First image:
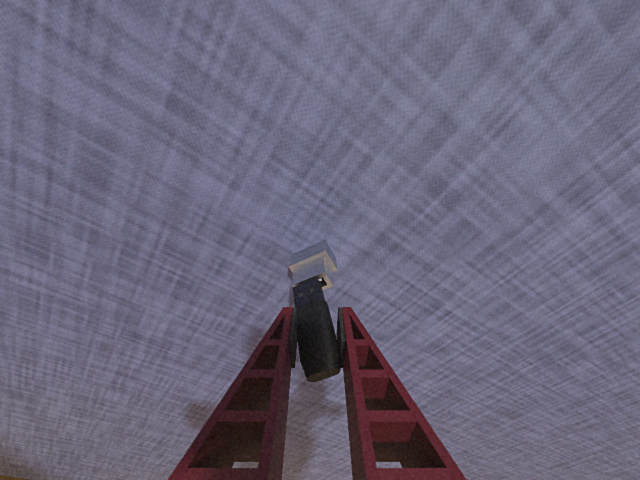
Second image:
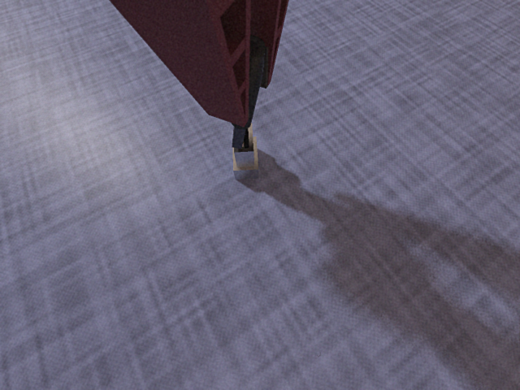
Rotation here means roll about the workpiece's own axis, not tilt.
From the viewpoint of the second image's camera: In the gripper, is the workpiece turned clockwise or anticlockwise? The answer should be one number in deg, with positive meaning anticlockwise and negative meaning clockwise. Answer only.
22

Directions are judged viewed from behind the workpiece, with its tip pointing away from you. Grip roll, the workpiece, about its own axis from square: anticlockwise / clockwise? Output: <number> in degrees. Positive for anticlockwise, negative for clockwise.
22

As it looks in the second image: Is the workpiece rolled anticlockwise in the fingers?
Yes

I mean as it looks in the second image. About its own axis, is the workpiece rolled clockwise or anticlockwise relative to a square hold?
Anticlockwise
